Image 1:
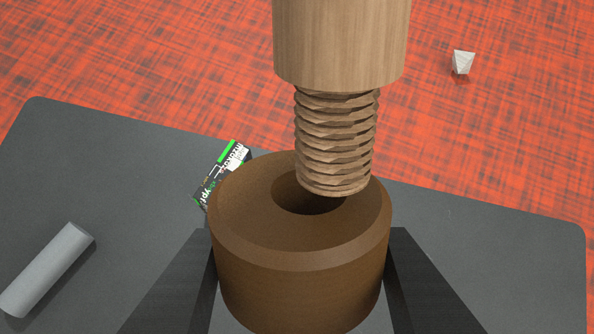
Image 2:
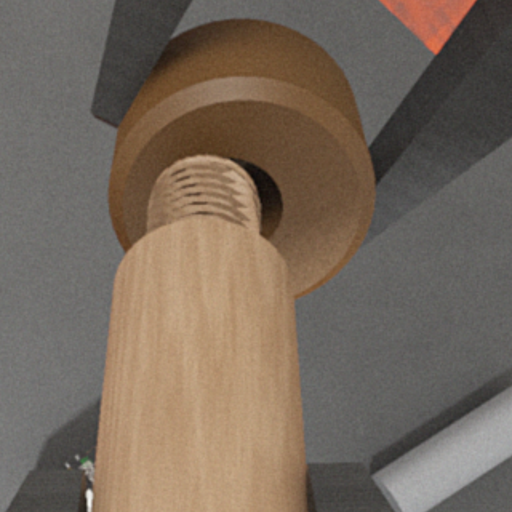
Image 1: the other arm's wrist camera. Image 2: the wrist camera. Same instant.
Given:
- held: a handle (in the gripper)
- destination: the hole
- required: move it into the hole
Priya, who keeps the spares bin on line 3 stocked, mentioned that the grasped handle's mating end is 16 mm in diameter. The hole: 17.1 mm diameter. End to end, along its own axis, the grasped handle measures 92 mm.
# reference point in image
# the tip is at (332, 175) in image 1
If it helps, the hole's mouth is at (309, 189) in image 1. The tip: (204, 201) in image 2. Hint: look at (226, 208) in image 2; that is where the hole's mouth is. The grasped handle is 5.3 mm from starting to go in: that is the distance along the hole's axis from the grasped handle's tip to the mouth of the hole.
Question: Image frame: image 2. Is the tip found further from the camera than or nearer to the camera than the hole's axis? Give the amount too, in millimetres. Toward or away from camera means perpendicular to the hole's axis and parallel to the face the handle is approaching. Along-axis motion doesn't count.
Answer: nearer, 4 mm
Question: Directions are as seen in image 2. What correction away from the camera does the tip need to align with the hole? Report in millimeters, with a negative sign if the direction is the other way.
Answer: 4
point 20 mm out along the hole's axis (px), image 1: (309, 107)
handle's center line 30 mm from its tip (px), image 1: (339, 29)
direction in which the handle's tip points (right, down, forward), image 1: [0.01, 0.83, 0.56]
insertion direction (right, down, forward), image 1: [0.01, 0.83, 0.56]
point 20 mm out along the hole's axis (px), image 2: (227, 283)
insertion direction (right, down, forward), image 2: [0.03, -0.59, 0.81]
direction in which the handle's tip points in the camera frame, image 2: [0.03, -0.59, 0.81]
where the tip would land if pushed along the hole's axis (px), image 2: (204, 183)
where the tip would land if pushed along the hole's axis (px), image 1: (331, 195)
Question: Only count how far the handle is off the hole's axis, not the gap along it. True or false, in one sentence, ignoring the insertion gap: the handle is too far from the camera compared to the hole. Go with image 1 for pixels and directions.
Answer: False, it is not too far from the camera.
